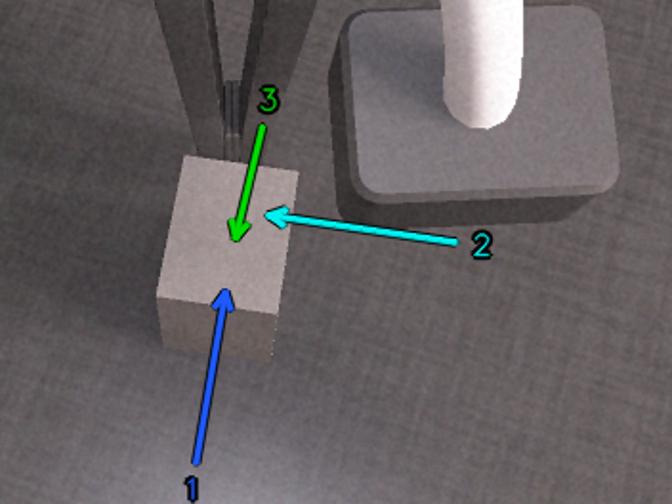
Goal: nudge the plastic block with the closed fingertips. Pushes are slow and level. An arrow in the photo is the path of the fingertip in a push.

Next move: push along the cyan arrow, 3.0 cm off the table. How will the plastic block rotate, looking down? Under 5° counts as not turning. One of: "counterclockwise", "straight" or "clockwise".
counterclockwise

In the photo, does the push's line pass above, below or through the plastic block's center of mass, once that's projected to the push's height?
Above it

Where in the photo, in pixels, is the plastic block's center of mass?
[228, 262]

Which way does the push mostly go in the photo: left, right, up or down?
left

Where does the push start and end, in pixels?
From [455, 242] to [269, 215]
